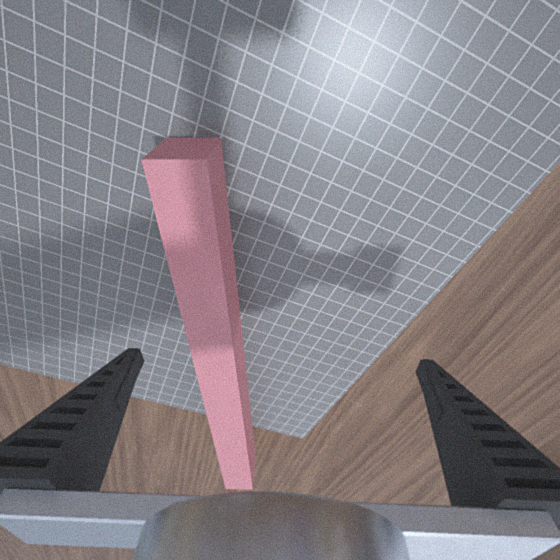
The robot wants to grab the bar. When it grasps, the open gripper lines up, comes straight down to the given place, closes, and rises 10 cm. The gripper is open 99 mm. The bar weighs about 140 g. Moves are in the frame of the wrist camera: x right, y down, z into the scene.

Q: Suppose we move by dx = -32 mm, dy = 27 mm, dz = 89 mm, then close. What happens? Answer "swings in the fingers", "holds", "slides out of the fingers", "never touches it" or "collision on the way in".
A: holds

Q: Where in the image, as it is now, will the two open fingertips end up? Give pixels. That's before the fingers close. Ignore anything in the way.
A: (149, 366) and (307, 372)

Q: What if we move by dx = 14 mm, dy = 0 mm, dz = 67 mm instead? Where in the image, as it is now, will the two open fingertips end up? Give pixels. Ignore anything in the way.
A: (216, 327) and (391, 334)

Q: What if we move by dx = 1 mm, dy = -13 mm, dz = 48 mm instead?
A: (184, 306) and (379, 314)
